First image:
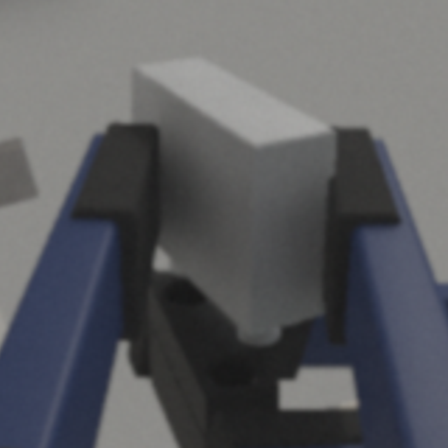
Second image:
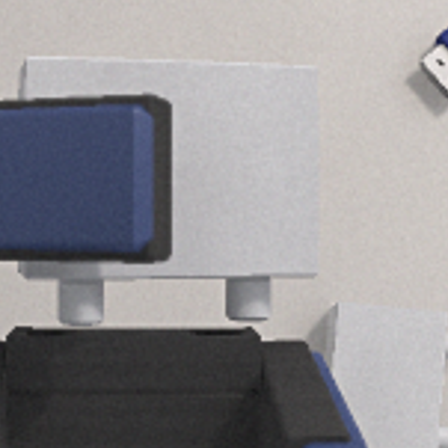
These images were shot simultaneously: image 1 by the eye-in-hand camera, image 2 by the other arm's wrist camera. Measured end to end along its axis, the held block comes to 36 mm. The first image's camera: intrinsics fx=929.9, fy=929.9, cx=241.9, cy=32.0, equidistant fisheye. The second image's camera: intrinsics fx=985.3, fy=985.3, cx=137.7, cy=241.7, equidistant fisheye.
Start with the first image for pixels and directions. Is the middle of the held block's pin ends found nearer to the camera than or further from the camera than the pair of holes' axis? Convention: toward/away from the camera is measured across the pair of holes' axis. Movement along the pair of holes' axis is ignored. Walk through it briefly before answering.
The first image: leading end at (221, 301), pair of holes at (208, 328)
The second image: leading end at (166, 321), pair of holes at (133, 332)
Let g be the gap along the axis, d the offset away from the first image's camera, and s the offset to the right in the first image
s ≈ 2.1 mm
In the first image it looks 4.6 mm out along the axis: 0.84 g + 0.54 d = 4.6
In the second image it looks 4.7 mm across the axis (right is positive): 0.95 d - 0.3 s = 4.7
Solving: g = 1.9 mm, d = 5.6 mm
Answer: Further
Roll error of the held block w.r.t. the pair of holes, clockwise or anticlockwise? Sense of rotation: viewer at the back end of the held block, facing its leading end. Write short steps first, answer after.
Across its leading end, its midline runs from (204, 306) to (237, 297)
Matched to the pair of holes, that would run from (202, 304) to (239, 299)
So it's rolled about 11° anticlockwise
Answer: Anticlockwise
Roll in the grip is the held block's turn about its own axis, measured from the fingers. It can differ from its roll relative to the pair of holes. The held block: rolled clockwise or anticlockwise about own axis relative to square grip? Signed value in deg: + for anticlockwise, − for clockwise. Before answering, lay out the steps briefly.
Across its leading end, its midline runs from (204, 306) to (237, 297)
Square in the fingers, that would run from (202, 301) to (240, 302)
So it's rolled about 30° anticlockwise
Answer: +30
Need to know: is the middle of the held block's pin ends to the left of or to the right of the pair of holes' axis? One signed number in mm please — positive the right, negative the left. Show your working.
Leading end at (221, 301), pair of holes at (208, 328)
Gap along the axis ≈ 1.9 mm
Pushed straight in, it lands at (221, 311)
Its miss has a component of 12.7 px to the right
Scale that way ≈ 6.09 px/mm
Offset = 12.7 / 6.09 = 2.1 mm
Answer: +2.1
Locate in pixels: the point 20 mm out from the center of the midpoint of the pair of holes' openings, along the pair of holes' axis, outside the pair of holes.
(208, 219)
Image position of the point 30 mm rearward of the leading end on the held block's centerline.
(223, 134)
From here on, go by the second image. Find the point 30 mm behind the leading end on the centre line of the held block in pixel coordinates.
(166, 110)
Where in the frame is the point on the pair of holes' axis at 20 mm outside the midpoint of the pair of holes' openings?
(133, 194)
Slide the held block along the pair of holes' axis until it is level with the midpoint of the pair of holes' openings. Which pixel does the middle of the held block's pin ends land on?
(166, 335)
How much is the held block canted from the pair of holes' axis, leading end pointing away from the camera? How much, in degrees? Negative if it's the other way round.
0
